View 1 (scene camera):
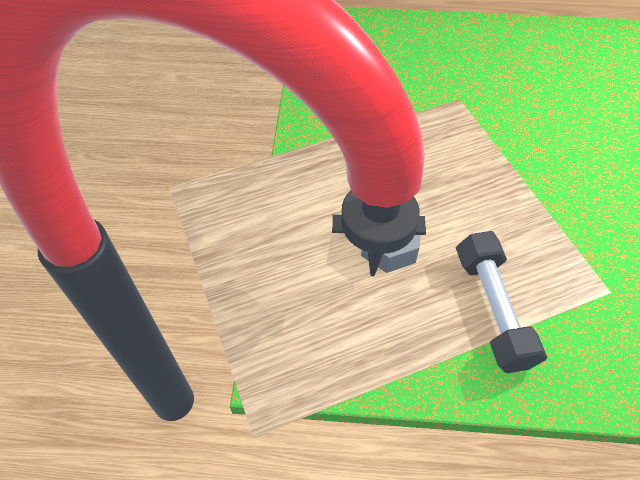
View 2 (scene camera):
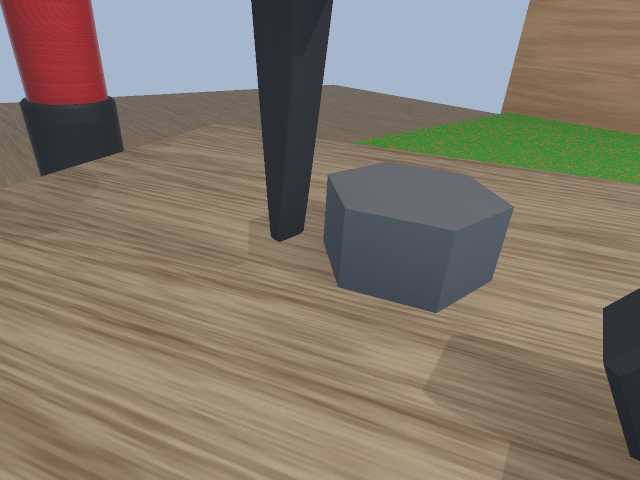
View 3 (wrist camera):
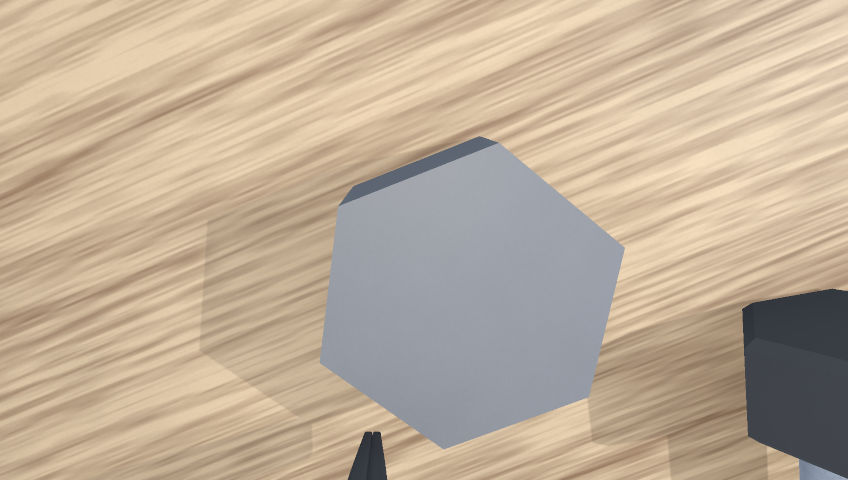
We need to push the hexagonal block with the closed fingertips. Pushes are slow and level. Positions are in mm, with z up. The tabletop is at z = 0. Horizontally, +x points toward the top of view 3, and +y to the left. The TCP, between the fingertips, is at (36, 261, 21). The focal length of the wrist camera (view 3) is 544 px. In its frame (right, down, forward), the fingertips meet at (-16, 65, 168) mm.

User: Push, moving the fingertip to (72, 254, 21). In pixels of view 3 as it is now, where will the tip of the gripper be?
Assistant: (393, 341)

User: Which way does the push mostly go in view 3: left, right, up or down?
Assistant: up

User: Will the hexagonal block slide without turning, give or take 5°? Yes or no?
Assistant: No
